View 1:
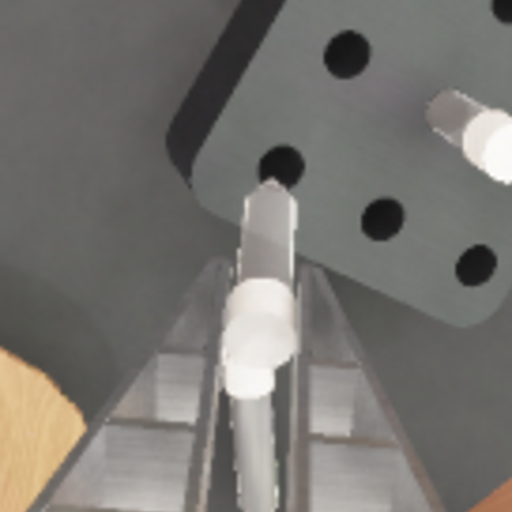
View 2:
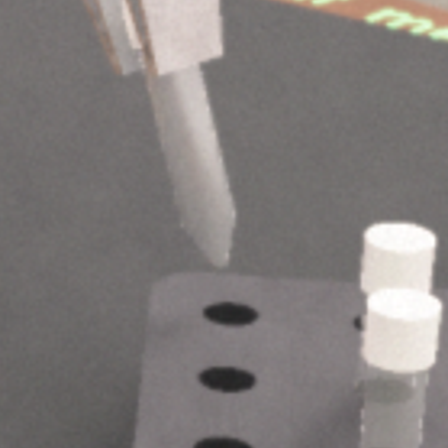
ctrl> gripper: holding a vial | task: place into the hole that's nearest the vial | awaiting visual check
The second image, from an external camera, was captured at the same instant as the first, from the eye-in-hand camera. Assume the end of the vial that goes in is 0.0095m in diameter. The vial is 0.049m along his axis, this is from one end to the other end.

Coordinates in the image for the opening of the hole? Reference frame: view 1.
[281, 168]
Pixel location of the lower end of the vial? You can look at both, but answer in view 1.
[272, 184]
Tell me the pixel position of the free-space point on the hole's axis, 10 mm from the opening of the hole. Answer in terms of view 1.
[296, 185]
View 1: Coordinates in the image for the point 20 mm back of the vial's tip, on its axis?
[267, 240]
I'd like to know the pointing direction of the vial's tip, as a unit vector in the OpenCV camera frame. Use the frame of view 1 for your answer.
[0.04, -0.43, 0.90]
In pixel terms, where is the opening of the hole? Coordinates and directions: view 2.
[230, 314]
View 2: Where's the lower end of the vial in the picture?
[220, 266]
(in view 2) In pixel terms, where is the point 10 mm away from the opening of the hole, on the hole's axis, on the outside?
[234, 260]
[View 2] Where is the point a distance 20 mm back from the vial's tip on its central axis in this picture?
[192, 154]
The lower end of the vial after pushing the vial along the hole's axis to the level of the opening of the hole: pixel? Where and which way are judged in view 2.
[217, 305]
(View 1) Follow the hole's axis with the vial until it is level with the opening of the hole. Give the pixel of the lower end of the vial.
[261, 171]
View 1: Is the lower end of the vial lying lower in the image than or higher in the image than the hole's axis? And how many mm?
0.2 mm lower
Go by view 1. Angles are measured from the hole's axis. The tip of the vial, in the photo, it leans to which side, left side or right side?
right
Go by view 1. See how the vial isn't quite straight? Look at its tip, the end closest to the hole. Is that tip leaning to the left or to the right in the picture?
Right
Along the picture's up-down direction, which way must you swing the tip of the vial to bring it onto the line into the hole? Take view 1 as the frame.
Downward
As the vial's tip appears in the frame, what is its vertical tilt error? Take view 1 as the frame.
Tip tilted up
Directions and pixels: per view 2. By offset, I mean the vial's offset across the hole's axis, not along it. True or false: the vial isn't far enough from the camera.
False
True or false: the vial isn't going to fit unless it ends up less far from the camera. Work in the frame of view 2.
True
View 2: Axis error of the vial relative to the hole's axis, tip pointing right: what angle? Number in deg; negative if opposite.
18
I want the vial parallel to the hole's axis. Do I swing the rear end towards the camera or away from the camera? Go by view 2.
towards
